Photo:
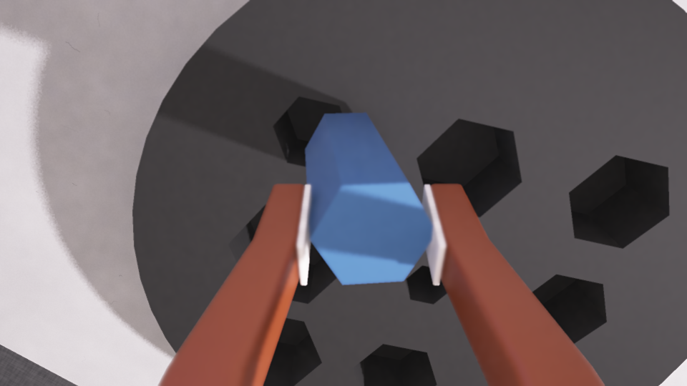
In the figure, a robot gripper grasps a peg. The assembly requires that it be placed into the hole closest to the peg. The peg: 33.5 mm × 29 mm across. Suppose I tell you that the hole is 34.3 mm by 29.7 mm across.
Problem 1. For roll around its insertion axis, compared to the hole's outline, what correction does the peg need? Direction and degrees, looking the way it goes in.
Clockwise 13°
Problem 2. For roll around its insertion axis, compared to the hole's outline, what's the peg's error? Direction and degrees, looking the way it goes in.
Counterclockwise 13°
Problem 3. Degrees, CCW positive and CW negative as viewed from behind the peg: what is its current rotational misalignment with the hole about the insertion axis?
13°
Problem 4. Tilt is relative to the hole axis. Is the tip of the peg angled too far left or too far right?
Too far left
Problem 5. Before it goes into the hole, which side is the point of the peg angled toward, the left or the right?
It's angled toward the left.
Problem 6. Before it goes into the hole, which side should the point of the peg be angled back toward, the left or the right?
It should be angled back toward the right.
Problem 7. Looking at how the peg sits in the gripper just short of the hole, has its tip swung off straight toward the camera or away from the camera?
Its tip has swung 2° away from the camera.
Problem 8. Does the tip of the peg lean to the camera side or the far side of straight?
It leans to the far side, by 2°.
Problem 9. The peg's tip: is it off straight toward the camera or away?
Away, by 2°.
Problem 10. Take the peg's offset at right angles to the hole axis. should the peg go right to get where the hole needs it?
no
